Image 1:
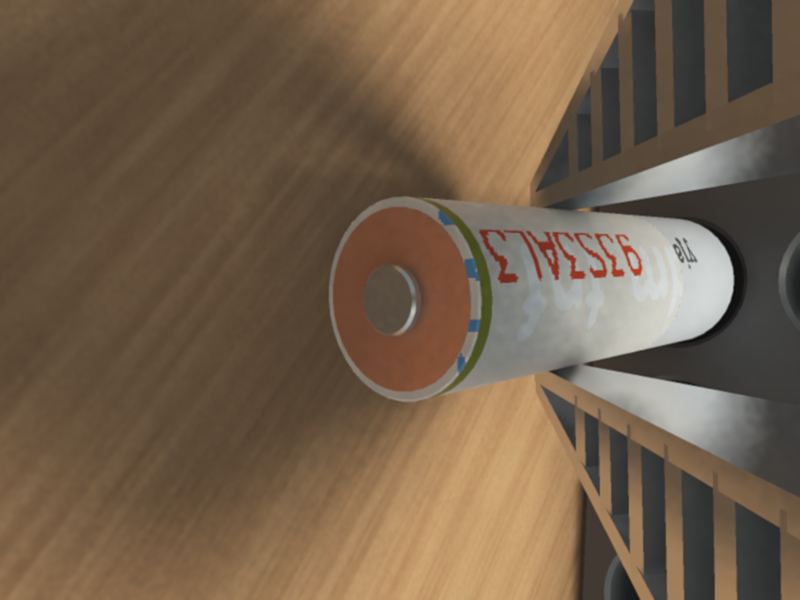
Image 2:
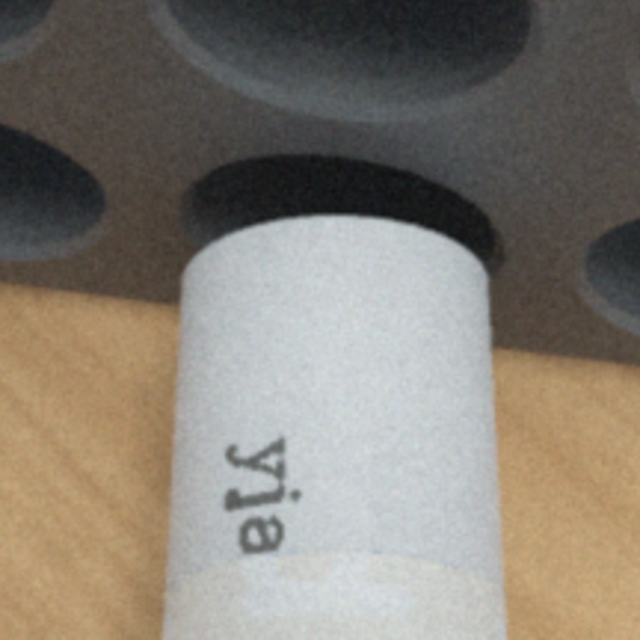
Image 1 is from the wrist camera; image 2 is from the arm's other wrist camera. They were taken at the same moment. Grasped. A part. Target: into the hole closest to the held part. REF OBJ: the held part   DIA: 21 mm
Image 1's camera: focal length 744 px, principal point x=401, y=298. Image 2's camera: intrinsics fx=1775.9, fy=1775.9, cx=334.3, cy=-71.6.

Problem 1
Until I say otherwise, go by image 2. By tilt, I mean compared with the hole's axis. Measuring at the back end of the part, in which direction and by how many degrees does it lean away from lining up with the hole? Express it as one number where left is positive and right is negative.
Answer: -8°
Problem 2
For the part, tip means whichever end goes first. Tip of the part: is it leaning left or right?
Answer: Left.
